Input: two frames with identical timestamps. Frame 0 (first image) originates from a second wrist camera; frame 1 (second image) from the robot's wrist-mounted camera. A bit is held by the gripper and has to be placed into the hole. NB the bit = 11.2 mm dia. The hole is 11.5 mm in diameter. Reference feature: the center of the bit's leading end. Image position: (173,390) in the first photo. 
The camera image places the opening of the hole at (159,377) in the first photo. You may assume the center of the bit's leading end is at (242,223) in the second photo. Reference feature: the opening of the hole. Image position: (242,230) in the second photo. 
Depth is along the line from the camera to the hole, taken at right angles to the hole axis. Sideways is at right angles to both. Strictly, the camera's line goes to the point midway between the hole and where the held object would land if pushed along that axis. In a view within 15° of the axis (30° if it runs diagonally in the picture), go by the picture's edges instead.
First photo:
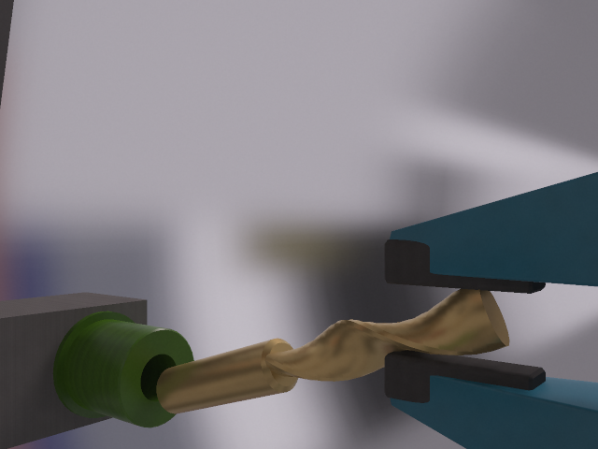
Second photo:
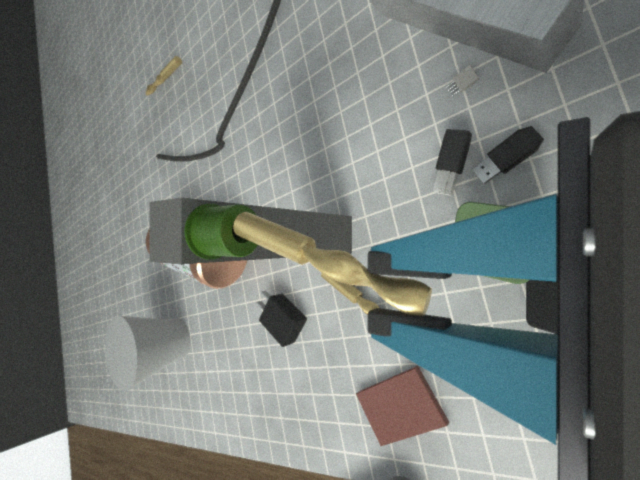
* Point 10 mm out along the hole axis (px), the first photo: (187,384)
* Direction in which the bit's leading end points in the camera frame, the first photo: [-0.71, 0.31, 0.63]
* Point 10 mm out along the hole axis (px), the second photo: (257,230)
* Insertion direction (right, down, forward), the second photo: [-0.80, 0.00, 0.60]
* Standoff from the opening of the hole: 3 mm
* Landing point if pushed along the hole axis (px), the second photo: (238,223)
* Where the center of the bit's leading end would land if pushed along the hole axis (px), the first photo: (166,388)

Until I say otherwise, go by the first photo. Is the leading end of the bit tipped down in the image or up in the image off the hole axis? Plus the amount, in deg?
Down, 16 degrees

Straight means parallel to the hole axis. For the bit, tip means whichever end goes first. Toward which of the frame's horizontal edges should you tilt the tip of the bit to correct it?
Toward the top edge

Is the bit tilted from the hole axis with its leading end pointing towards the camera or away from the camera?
Away

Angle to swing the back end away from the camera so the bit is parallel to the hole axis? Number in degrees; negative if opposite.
10

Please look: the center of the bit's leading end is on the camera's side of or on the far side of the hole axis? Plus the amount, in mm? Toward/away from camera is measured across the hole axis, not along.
Far side, 3 mm

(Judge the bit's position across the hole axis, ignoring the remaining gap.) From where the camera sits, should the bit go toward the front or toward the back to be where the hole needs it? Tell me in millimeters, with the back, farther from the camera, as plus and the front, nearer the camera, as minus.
-3 mm

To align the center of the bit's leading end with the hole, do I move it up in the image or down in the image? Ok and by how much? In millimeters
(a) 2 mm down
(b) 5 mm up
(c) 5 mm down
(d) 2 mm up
d
